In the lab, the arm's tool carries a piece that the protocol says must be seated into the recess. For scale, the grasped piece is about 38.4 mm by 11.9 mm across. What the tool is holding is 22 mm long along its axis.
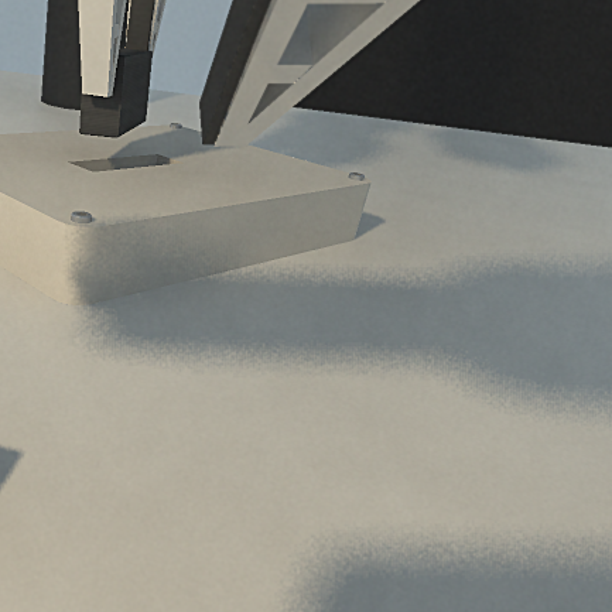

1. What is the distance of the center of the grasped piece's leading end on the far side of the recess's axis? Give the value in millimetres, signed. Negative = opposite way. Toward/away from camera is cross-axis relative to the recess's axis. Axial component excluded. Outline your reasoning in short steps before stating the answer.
Lower end at (114, 127), recess at (127, 162)
Gap along the axis ≈ 10.1 mm
Pushed straight in, it lands at (111, 159)
Its miss has a component of 0.8 px away from the camera
Scale that way ≈ 0.68 px/mm
Offset = 0.8 / 0.68 = 1.2 mm
=> 1.2

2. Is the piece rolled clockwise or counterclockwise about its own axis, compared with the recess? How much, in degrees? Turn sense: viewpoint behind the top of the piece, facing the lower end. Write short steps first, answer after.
Across its lower end, its midline runs from (98, 126) to (131, 129)
Matched to the recess, that would run from (103, 125) to (126, 130)
So it's rolled about 35° counterclockwise
=> counterclockwise, 35°

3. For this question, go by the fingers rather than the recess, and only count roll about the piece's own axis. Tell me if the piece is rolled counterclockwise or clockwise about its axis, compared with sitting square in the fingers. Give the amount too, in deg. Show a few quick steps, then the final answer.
Across its lower end, its midline runs from (98, 126) to (131, 129)
Square in the fingers, that would run from (98, 126) to (131, 129)
So it's rolled about 0°
=> 0°
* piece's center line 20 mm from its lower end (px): (120, 59)
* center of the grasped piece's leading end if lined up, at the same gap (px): (131, 130)
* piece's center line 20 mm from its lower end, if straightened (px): (122, 59)
